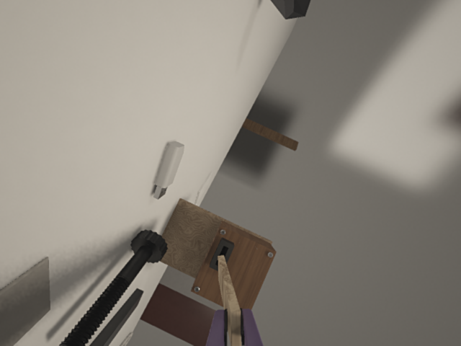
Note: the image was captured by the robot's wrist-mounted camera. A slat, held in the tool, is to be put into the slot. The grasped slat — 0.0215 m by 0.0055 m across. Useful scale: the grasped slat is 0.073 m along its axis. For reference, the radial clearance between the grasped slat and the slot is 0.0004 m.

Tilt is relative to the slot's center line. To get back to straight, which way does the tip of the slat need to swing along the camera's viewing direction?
Away from the camera

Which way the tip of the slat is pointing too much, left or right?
It points too much to the left.

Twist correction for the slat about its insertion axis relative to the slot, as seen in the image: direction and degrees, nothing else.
clockwise 27°

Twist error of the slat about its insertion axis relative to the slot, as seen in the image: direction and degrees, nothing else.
counterclockwise 27°

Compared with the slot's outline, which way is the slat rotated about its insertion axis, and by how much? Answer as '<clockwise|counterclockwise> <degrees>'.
counterclockwise 27
